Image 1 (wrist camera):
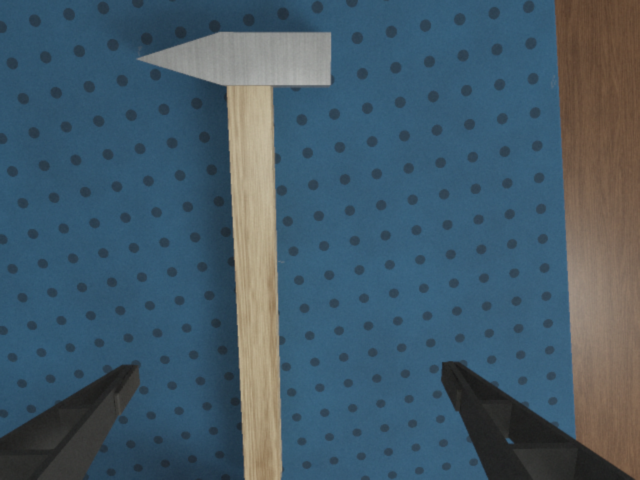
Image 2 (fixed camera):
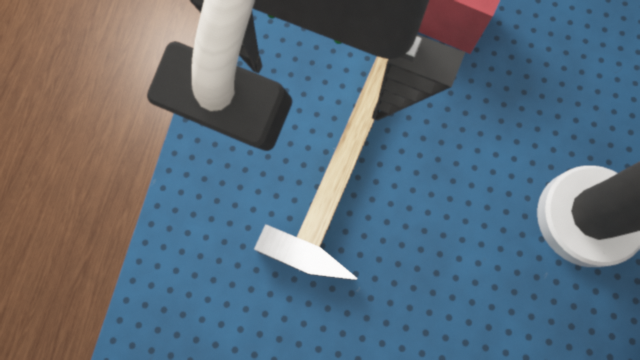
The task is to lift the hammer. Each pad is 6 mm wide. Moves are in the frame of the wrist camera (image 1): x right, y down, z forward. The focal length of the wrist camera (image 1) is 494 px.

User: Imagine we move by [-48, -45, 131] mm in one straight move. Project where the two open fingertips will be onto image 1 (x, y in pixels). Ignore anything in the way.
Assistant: [139, 221] and [290, 221]

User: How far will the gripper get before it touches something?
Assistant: All the way

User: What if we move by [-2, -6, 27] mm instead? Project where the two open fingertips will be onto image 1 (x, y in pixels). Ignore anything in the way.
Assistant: [165, 332] and [416, 329]

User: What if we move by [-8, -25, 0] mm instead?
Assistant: [110, 278] and [412, 276]
